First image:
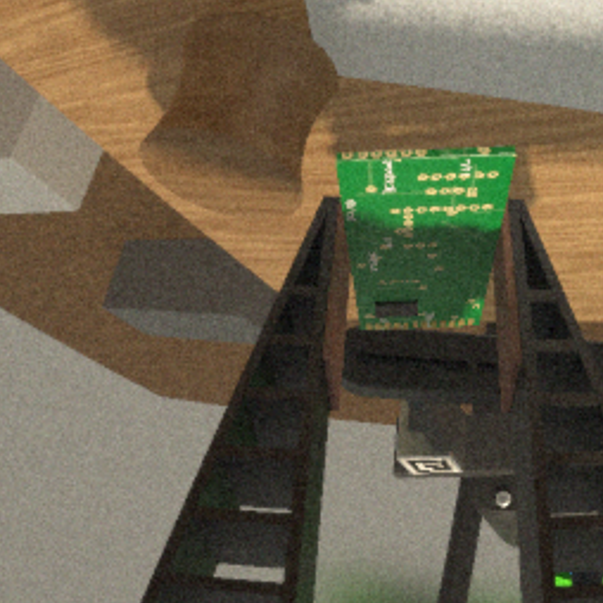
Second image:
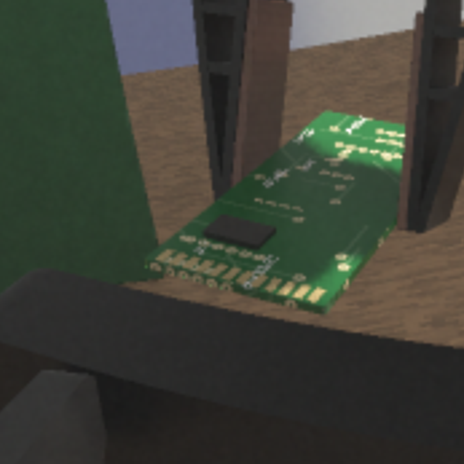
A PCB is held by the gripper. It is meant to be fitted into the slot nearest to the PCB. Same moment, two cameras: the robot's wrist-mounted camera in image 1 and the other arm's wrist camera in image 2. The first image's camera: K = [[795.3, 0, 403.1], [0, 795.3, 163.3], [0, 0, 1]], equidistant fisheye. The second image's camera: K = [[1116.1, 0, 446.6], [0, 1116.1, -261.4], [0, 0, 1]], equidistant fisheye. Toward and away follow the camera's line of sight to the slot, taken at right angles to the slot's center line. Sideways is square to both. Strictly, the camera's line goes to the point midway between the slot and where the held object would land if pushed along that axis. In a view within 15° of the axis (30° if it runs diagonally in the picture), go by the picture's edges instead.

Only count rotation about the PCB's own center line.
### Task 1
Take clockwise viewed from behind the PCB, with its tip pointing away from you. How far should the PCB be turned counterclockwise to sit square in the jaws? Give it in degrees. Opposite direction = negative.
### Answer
-4

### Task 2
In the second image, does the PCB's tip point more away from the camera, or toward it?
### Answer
Toward
